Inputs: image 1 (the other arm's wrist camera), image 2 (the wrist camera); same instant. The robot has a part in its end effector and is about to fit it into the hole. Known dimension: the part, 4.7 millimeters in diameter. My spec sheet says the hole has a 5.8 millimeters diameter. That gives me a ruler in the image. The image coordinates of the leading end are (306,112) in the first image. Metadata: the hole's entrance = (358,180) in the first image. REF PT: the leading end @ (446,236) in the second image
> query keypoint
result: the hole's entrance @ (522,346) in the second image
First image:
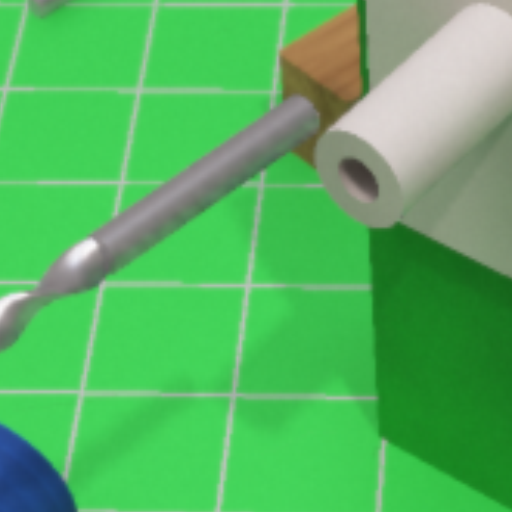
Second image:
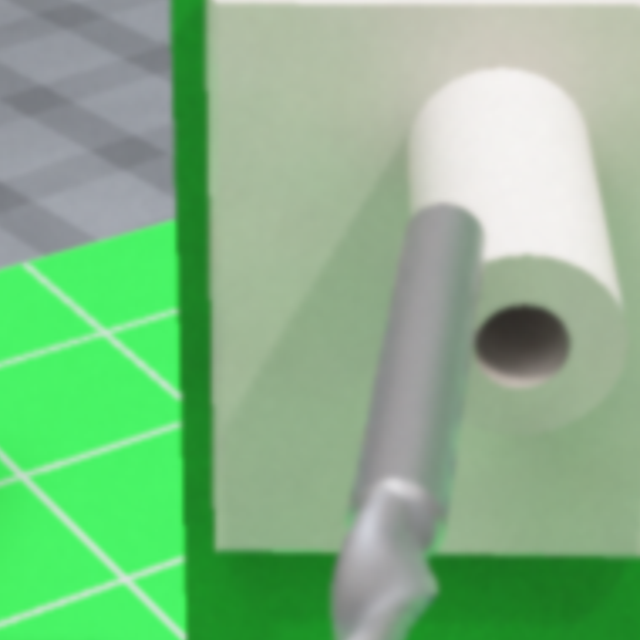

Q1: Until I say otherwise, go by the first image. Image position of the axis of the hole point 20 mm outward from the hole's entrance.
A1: (245,284)

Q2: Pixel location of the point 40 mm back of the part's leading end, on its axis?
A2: (26,306)

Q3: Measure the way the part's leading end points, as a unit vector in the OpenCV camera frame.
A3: [0.69, -0.61, 0.39]

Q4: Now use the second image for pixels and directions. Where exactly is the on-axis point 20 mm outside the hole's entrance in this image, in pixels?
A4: (546,537)

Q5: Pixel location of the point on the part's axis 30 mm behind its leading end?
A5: (396,523)

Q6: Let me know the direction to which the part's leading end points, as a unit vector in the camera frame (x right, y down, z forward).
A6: [0.16, -0.51, 0.84]

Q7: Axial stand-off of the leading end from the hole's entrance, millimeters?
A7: 2.3 mm

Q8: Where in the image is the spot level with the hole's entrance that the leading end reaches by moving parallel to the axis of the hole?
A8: (444,218)

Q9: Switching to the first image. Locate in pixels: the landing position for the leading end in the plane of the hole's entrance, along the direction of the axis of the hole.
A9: (319,101)

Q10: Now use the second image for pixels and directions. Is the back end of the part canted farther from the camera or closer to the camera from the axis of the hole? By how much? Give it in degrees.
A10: Closer, 2°

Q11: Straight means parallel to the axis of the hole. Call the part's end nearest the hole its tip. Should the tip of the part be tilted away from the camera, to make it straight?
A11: No

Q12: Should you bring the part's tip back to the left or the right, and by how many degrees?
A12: The left, 6°

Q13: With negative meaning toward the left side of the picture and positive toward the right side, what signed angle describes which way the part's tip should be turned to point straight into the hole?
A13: -6°

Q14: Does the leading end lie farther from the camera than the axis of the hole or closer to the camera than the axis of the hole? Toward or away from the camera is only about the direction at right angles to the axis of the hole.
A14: Closer

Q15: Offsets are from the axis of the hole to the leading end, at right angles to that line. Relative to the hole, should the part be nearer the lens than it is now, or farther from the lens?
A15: Farther

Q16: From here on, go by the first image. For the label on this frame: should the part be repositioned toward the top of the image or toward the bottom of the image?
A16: Bottom

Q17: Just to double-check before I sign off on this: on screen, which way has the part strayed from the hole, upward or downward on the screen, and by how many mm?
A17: Upward, 9.1 mm
